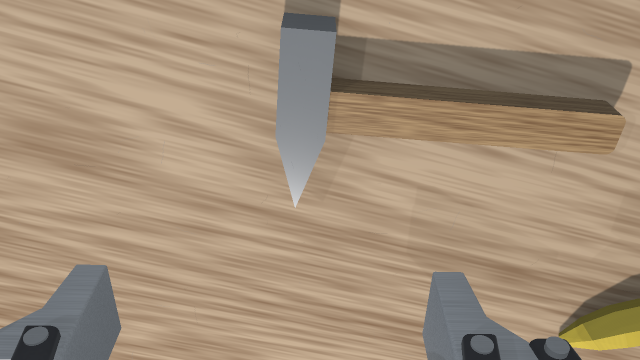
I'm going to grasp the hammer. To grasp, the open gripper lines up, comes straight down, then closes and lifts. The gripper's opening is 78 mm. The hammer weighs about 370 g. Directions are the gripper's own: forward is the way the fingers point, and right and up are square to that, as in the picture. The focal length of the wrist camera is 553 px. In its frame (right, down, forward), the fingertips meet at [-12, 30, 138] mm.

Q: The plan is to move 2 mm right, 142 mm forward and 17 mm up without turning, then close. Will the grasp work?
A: Yes.

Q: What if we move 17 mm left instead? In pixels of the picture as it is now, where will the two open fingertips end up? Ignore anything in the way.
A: [47, 297] and [361, 303]

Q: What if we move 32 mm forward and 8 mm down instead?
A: [152, 243] and [407, 248]
